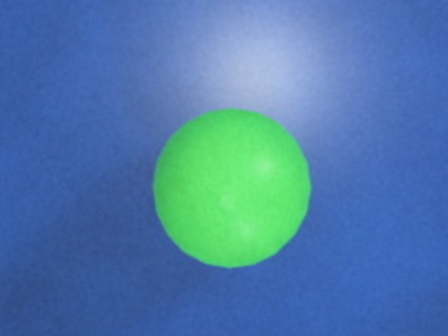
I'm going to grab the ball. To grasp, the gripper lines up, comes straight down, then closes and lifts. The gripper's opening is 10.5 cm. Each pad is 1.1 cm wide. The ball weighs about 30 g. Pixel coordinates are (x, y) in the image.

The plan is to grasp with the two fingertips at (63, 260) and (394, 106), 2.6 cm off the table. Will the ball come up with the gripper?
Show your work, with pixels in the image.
Way in: clear.
The fingers overlap it by 1.9 cm from their tips.
Width at the pads: 4.3 cm
Once gripped, the pads press on it about 10° from head-on.
Weight: about 30 g
Center of mass: (231, 186), 0.2 cm horizontally from the middle of where it's gripped
The pads can hold that.
Answer: Yes
